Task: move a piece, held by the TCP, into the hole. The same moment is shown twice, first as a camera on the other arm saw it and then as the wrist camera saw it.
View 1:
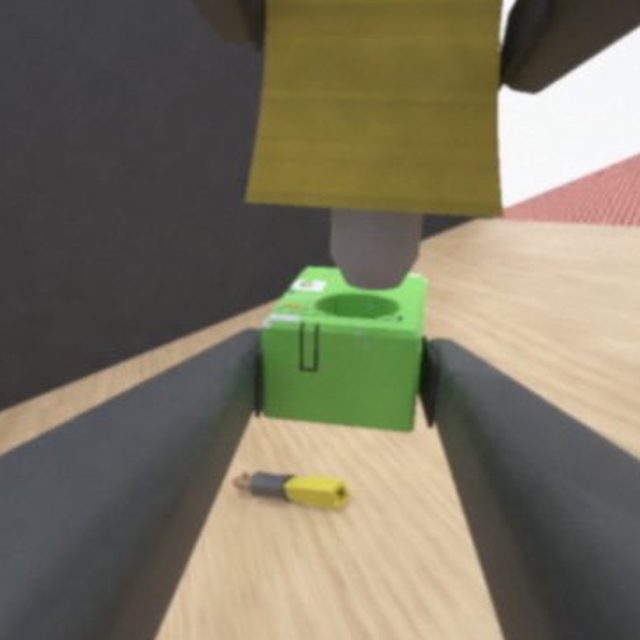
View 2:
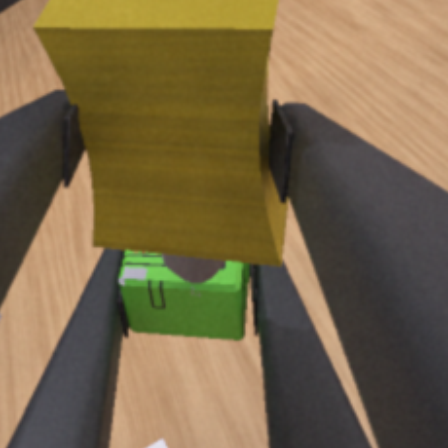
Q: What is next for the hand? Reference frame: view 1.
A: Shift the piece 2.6 mm left and 16.0 mm away from the camera. Then push it straight in.
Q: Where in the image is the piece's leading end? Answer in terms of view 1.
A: [373, 282]
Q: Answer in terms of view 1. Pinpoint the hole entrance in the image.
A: [357, 304]
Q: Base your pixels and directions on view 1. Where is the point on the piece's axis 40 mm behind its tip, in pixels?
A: [387, 21]
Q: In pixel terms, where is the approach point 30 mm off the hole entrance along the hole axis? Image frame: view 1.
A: [364, 146]
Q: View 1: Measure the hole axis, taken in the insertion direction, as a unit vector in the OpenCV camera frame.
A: [-0.01, 0.94, 0.34]
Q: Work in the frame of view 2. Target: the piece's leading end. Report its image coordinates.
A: [197, 265]
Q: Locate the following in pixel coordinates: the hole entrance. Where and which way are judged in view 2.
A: [191, 240]
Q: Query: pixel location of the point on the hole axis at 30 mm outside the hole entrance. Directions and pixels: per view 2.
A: [177, 148]
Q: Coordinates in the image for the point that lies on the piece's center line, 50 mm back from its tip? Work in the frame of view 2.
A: [171, 89]
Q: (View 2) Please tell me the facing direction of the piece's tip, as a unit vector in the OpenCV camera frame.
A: [0.17, 0.77, 0.61]
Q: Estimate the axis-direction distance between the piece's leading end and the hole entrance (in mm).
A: 9.0 mm
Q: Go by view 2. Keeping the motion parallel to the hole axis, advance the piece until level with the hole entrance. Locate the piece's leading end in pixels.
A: [200, 291]
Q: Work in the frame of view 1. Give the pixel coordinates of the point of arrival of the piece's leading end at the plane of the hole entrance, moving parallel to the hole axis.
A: [370, 332]
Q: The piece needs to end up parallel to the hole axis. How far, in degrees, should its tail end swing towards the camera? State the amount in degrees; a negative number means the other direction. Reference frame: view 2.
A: -2
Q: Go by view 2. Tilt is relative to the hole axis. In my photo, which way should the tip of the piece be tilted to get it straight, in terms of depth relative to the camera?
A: Toward the camera
